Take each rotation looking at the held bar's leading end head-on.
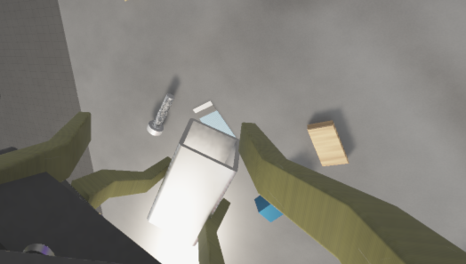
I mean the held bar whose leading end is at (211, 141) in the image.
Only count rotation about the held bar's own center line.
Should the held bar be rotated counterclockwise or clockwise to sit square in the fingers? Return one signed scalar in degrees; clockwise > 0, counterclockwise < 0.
17
